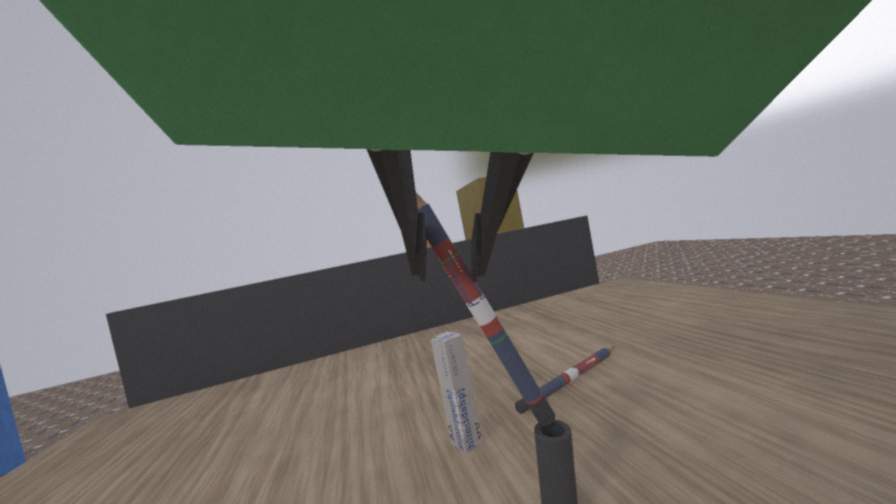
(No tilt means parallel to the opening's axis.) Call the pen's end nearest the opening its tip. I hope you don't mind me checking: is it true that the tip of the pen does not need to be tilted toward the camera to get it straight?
No
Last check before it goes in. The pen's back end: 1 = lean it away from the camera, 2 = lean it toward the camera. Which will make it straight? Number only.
1
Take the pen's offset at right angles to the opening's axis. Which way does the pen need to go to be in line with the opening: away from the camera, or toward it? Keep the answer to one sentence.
It needs to go toward the camera.
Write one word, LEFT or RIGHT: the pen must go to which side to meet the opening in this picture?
RIGHT
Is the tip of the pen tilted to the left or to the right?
The tip is tilted to the right.
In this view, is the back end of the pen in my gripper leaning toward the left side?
Yes
